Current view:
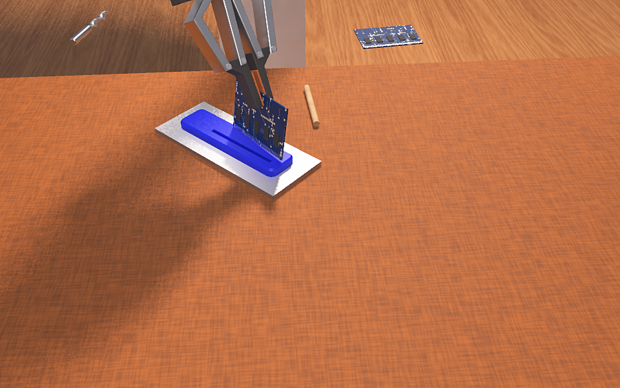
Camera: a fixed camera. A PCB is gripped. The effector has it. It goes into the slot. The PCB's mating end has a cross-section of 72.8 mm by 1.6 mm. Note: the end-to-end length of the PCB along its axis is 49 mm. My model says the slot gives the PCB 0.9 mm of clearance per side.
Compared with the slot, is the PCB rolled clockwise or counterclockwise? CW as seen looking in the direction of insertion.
clockwise
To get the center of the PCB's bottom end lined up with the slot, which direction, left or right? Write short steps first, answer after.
Bottom at (256, 142), slot at (240, 145)
Gap along the axis ≈ 1.0 mm
Pushed straight in, it lands at (256, 143)
Its miss has a component of 16.1 px right
Scale that way ≈ 1.11 px/mm
Offset = 16.1 / 1.11 = 14.5 mm
So: left
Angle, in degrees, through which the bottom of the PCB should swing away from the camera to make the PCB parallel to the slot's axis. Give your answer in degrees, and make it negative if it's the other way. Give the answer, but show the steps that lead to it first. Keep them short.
If it were straight, the PCB would be seen about 55° from end-on
It's seen about 62° from end-on
Its tail end leans 62 - 55 = 7° away from the camera, so its bottom points towards the camera
So: 7
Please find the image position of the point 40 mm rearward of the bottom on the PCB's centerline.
(260, 102)
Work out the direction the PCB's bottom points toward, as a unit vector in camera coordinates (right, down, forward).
[-0.12, 0.84, 0.53]
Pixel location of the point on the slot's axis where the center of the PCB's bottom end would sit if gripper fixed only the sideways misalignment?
(240, 144)
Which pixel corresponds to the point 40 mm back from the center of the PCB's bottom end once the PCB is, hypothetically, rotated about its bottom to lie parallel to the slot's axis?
(254, 105)
